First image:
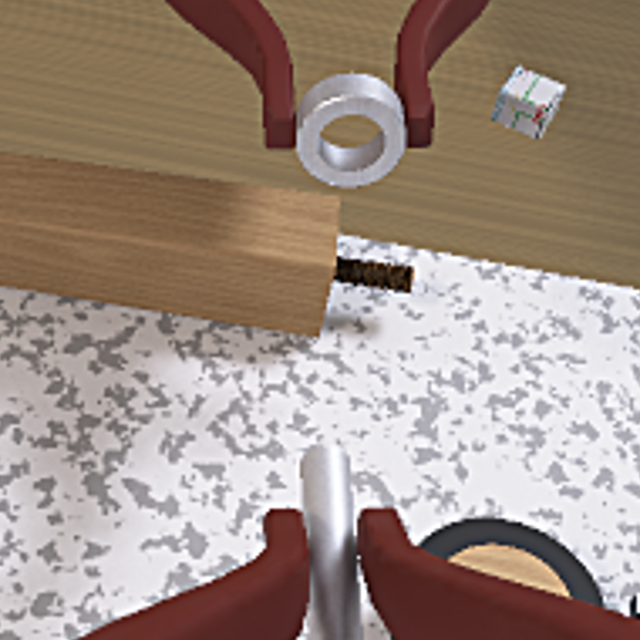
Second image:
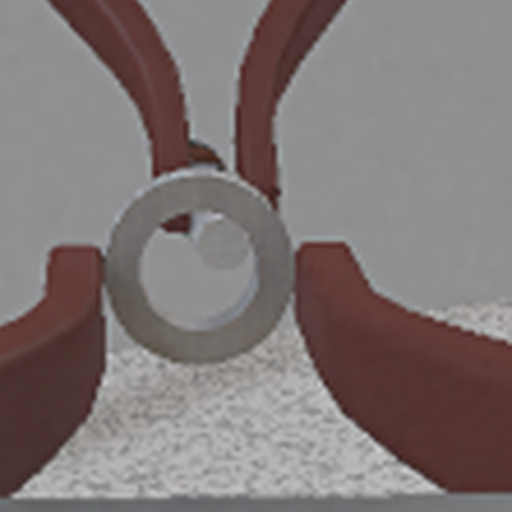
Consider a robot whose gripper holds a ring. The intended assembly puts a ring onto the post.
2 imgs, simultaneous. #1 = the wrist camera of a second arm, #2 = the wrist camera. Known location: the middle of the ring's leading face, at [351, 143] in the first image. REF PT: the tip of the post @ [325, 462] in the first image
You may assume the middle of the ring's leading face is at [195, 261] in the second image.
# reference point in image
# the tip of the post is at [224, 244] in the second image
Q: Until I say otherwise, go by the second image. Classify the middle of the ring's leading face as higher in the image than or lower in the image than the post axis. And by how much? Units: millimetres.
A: 6.4 mm higher

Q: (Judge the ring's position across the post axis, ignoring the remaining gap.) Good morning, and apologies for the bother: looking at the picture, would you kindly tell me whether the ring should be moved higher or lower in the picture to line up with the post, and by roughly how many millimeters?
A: Lower, by 6.4 mm
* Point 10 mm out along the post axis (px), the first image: [322, 408]
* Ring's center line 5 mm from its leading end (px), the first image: [349, 124]
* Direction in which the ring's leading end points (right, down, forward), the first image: [0.03, 0.79, -0.62]
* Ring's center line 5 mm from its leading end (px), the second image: [198, 269]
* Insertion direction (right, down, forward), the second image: [0.02, -0.19, 0.98]
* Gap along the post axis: 61.0 mm
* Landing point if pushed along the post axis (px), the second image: [170, 193]
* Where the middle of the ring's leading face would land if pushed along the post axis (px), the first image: [378, 429]

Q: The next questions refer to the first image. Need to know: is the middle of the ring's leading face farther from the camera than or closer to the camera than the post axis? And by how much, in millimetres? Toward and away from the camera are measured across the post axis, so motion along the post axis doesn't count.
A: 5.9 mm closer

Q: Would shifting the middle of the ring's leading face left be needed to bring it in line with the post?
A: Yes

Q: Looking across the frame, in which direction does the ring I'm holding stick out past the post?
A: To the right.

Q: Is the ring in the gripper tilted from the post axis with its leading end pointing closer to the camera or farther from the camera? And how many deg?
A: 0 degrees

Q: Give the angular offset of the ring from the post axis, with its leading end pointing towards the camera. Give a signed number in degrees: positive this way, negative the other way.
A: 0
